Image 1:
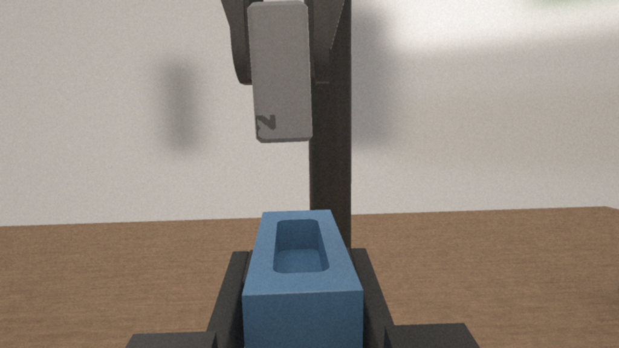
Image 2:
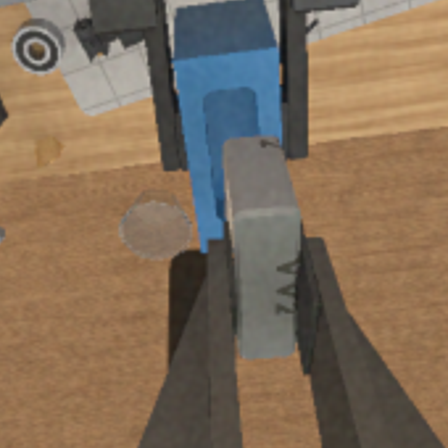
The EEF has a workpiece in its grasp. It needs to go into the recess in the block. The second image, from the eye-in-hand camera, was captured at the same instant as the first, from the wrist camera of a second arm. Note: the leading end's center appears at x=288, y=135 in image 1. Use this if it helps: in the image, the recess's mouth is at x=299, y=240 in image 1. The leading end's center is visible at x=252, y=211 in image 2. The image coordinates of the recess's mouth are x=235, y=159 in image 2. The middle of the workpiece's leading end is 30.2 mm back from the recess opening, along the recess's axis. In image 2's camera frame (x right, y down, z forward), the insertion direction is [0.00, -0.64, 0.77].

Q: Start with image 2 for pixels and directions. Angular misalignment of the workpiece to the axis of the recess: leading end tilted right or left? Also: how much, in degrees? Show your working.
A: Leading end at x=252, y=211
20 mm back along its center line: x=262, y=269
If it were straight, that would be at x=260, y=269
The difference has a component of 2.4 px right
At about 5.09 px/mm, that's 2.4 / 5.09 = 0.5 mm
Its back end leans asin(0.5 / 20) = 1° that way, so its leading end points left
So: Left, 1 deg
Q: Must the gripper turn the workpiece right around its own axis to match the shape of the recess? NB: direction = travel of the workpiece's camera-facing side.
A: No
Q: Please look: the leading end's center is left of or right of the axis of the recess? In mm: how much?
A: Right, 2.4 mm
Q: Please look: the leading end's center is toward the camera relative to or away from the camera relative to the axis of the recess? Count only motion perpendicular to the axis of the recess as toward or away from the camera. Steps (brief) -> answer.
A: Image 2: leading end at x=252, y=211, recess at x=235, y=159
Image 1: leading end at x=288, y=135, recess at x=299, y=240
Let g be the gap along the axis, d the offset away from image 2's camera, and s the offset to the right in image 2
s ≈ 2.4 mm
In image 2 it looks 11.8 mm out along the axis: 0.51 g + 0.86 d - 0.01 s = 11.8
In image 1 it looks 26.6 mm out along the axis: 0.93 g + 0.36 d - 0.02 s = 26.6
Solving: g = 30.3 mm, d = -4.2 mm
So: Toward
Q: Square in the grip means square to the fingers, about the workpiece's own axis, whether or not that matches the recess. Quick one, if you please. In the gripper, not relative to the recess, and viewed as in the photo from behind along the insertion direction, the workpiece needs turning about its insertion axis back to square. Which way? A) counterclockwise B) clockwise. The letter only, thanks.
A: B
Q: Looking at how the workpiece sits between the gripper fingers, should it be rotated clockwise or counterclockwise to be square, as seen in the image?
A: Clockwise
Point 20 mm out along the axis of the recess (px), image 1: x=297, y=171
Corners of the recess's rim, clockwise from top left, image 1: x=277, y=220, x=317, y=218, x=331, y=271, x=271, y=273
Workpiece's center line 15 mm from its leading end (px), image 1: x=285, y=75
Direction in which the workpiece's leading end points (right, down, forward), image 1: [0.04, 0.98, 0.18]
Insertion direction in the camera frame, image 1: [0.02, 0.98, 0.18]
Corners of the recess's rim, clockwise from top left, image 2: x=201, y=92, x=256, y=85, x=264, y=217, x=217, y=222
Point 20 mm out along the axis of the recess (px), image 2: x=240, y=202
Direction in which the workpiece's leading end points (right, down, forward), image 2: [-0.02, -0.64, 0.77]
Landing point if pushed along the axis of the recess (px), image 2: x=242, y=144
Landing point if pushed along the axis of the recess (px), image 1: x=291, y=246
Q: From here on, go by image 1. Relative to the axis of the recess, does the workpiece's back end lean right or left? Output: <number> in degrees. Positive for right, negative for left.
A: -1
